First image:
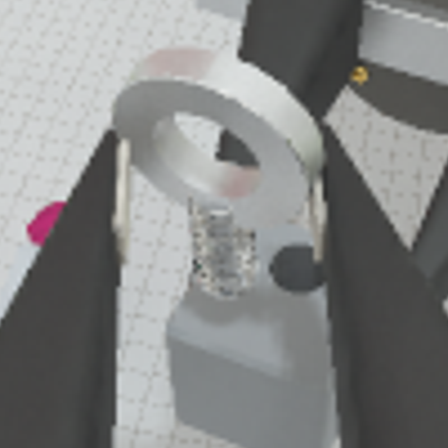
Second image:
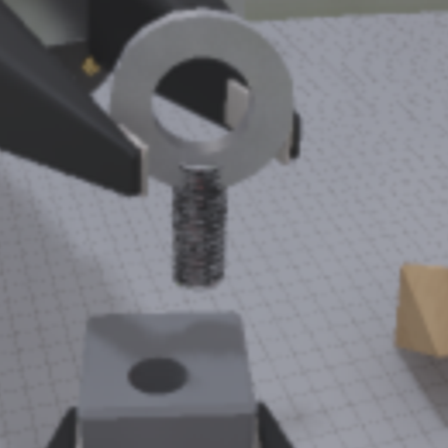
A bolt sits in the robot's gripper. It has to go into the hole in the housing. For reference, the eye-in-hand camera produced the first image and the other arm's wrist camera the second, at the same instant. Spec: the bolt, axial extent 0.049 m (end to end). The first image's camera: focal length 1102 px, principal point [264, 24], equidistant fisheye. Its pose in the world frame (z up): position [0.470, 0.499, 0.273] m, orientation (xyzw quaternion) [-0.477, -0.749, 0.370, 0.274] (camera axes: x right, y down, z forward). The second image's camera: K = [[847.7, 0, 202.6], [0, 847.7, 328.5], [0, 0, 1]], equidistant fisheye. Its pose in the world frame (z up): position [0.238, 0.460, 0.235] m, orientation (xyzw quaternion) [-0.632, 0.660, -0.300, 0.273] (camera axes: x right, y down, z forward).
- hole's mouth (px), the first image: [299, 268]
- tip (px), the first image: [226, 274]
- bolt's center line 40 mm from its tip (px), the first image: [213, 113]
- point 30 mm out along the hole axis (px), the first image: [307, 158]
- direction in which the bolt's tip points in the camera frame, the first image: [0.02, 0.72, 0.70]
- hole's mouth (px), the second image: [158, 375]
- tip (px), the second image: [198, 278]
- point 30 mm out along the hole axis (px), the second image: [153, 225]
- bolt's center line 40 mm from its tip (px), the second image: [202, 64]
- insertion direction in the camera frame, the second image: [0.00, 0.82, 0.57]
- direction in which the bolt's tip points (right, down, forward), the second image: [-0.02, 0.84, 0.53]
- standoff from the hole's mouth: 11.7 mm
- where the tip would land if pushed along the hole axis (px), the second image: [198, 330]
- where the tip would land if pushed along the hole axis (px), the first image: [227, 312]
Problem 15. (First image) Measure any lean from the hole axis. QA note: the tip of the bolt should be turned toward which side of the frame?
Left
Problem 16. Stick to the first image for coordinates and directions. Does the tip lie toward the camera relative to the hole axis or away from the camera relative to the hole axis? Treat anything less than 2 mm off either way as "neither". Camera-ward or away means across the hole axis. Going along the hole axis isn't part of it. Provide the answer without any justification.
toward
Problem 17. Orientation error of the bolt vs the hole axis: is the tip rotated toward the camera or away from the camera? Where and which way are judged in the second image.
toward
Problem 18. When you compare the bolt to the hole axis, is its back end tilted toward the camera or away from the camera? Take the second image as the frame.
away
